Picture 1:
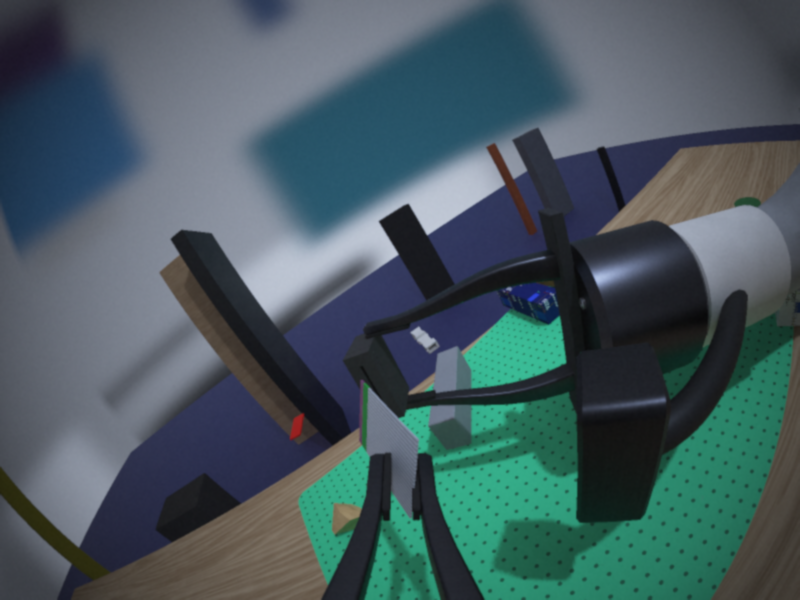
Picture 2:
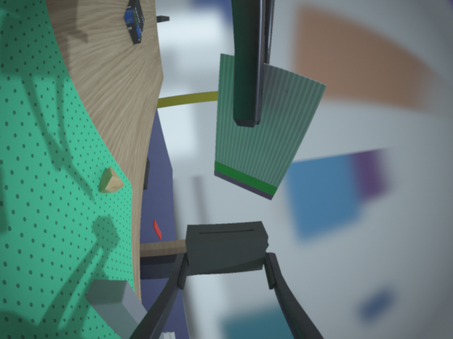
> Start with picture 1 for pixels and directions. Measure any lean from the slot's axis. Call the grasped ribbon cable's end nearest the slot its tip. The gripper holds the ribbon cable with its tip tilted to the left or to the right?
The tip is tilted to the left.
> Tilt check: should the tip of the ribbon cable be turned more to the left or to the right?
right
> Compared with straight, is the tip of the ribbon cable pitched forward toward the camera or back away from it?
The tip is pitched back away from the camera.
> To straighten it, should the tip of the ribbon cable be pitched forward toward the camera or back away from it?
The tip should be pitched forward toward the camera.
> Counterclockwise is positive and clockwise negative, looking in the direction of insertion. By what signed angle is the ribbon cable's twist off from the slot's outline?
-30°
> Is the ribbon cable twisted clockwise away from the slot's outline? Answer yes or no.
Yes
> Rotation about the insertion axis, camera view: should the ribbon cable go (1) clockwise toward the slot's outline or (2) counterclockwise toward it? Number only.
2
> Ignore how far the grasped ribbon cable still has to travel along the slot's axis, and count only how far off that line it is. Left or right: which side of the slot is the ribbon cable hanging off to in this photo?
left
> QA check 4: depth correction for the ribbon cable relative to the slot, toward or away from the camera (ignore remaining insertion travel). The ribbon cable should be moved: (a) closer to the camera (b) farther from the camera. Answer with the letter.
b
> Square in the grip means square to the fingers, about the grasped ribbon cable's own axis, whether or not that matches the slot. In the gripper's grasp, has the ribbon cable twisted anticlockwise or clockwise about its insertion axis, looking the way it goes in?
Clockwise
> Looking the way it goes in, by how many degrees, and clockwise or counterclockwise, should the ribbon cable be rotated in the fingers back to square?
It should be rotated 4° counterclockwise back to square.
